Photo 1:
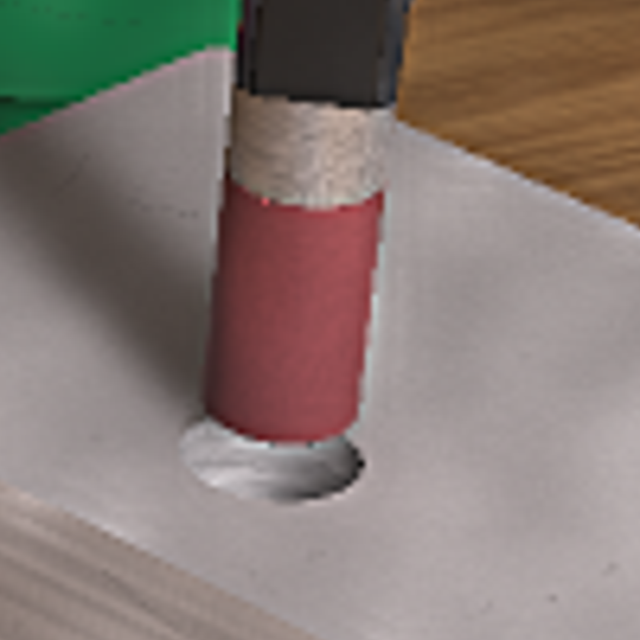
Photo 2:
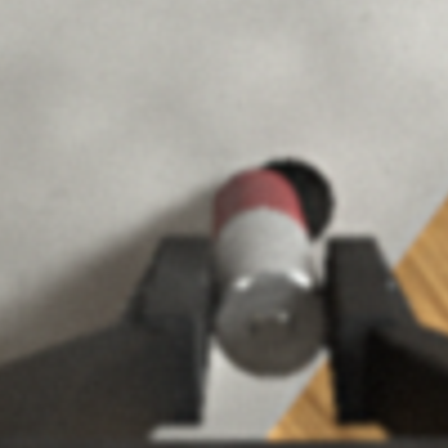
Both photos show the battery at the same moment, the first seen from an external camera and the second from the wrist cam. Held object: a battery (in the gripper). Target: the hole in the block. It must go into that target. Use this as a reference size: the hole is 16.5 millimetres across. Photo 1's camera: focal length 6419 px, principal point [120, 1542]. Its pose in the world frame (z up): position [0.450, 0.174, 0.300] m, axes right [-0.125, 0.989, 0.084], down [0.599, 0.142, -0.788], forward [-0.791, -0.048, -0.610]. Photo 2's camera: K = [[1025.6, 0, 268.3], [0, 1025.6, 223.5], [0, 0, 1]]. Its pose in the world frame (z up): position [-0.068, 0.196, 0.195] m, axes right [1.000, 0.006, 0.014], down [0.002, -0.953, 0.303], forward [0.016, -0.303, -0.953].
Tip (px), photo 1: [279, 406]
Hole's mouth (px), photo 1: [271, 456]
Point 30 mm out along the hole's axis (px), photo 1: [305, 146]
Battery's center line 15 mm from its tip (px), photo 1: [295, 257]
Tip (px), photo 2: [254, 209]
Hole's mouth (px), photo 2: [286, 205]
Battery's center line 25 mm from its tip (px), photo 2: [262, 258]
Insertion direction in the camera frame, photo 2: [-0.01, -0.30, 0.95]
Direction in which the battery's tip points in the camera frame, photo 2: [-0.05, -0.30, 0.95]
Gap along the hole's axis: 2.1 mm
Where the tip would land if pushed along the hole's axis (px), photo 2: [254, 205]
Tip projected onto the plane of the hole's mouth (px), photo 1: [276, 428]
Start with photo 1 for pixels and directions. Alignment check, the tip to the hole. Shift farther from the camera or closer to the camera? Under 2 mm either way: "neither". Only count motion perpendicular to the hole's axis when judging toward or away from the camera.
Closer
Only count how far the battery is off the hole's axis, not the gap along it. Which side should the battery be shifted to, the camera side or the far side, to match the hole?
The camera side, 5.4 mm.
